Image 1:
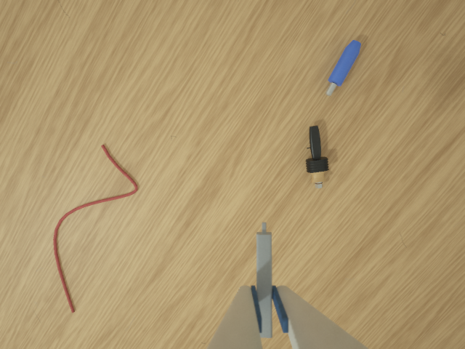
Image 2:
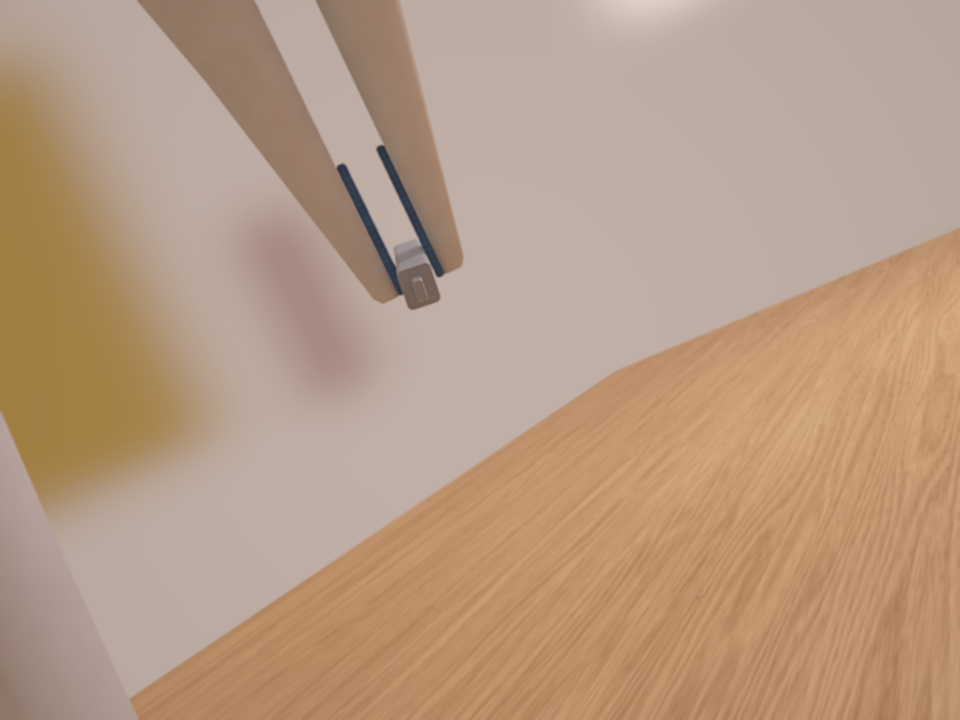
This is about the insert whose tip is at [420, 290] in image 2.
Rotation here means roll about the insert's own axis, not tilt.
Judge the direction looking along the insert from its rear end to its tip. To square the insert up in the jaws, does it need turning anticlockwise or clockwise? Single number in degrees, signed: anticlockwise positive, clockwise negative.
-7

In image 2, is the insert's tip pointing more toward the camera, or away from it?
toward
